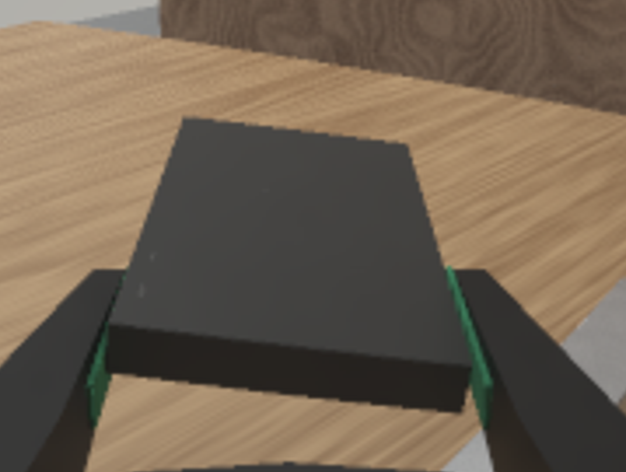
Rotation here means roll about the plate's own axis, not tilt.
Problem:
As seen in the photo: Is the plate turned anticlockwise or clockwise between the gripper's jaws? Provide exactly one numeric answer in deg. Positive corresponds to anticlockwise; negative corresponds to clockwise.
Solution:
-7

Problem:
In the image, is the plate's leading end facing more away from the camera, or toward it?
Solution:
Away

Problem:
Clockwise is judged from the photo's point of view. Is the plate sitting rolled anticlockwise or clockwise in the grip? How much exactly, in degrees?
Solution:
Clockwise, 7°
